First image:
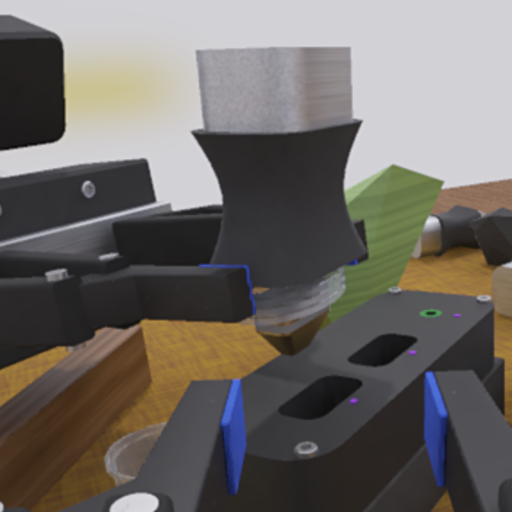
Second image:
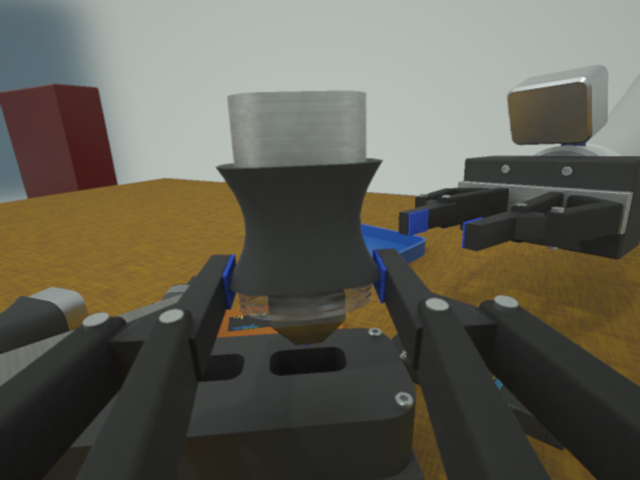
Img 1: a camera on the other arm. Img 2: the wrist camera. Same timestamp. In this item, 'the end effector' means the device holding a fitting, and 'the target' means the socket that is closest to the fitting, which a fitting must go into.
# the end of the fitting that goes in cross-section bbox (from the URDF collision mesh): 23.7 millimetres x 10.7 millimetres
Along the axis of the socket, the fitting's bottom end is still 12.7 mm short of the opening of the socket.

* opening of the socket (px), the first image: (321, 396)
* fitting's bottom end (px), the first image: (295, 348)
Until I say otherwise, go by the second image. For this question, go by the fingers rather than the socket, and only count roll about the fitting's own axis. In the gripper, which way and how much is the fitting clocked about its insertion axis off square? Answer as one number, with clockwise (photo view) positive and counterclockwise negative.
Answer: -4°
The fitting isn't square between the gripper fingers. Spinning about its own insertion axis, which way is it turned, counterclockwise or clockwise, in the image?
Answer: counterclockwise
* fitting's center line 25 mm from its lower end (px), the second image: (305, 268)
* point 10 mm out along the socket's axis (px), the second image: (307, 335)
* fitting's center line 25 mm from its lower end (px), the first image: (289, 256)
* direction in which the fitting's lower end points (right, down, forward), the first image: [0.02, 0.93, 0.37]
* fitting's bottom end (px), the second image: (308, 340)
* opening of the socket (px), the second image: (307, 360)
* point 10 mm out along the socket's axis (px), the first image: (318, 361)
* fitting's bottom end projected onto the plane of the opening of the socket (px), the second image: (309, 373)
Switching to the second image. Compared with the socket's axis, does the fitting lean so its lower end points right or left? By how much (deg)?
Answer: 1° right
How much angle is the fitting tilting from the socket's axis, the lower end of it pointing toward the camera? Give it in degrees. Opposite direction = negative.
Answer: 2
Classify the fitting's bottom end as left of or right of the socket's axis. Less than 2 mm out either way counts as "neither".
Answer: neither
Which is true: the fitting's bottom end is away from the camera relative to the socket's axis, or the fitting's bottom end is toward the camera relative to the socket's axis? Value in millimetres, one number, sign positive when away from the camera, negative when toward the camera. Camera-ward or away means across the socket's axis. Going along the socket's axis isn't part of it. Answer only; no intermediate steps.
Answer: -7
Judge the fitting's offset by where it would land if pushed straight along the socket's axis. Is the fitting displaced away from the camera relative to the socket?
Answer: No
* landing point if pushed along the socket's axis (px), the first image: (300, 392)
